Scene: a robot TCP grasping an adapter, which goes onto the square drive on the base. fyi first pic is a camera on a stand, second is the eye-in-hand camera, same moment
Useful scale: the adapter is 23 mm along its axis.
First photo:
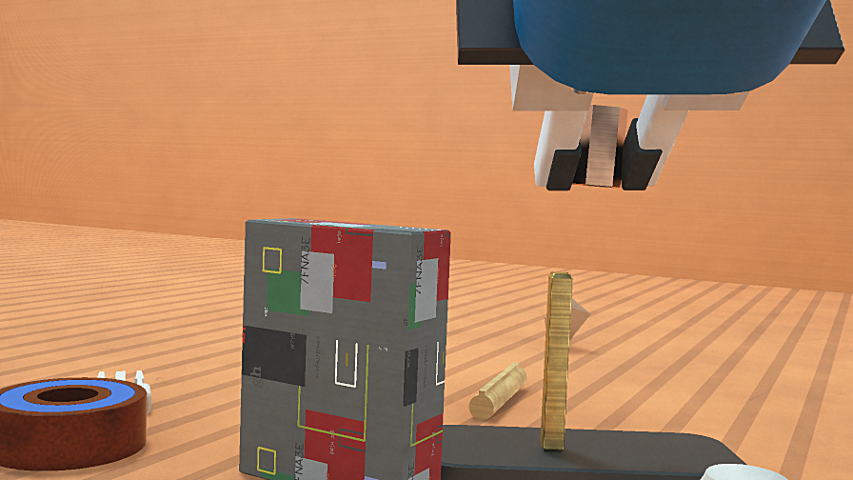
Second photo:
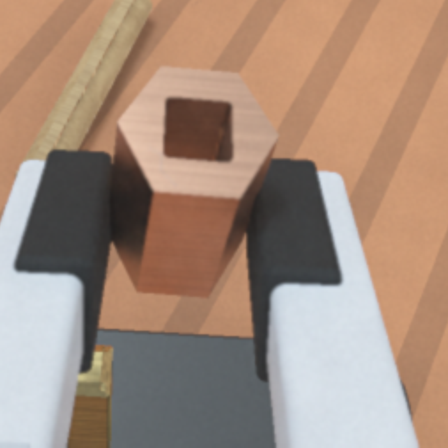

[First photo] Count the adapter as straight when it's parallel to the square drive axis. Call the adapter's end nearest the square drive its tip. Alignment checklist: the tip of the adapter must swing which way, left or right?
right

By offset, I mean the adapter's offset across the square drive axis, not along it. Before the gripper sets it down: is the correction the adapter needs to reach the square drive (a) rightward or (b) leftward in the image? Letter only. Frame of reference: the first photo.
b

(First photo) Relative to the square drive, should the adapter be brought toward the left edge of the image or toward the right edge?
It should be brought toward the left edge.

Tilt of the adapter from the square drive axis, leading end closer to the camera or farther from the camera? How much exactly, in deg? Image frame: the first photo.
1° closer

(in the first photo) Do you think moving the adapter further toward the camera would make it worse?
No

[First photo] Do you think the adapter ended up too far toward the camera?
No

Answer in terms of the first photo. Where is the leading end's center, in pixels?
(594, 186)

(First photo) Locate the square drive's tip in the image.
(560, 272)

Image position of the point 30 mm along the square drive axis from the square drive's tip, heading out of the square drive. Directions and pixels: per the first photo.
(566, 171)

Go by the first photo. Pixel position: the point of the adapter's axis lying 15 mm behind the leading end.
(599, 136)

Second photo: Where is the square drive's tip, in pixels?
(86, 366)

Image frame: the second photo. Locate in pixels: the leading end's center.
(174, 236)

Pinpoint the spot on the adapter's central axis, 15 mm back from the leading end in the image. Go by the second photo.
(188, 172)

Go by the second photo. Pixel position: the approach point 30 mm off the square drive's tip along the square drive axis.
(83, 270)

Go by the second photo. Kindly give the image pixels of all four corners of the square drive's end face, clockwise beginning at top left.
(69, 344), (108, 346), (105, 388), (64, 386)

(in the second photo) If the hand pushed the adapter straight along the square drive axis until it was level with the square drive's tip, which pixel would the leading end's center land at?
(163, 320)

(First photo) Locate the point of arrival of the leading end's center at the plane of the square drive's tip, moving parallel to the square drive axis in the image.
(589, 271)

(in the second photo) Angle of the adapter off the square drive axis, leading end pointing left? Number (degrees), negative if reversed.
3

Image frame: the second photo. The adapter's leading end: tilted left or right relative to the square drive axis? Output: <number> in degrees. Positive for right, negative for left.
-3

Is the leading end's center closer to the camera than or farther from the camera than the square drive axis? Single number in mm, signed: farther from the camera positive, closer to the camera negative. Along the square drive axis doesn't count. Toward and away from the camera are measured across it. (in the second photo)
6.1

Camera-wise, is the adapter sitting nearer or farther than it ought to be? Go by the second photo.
farther
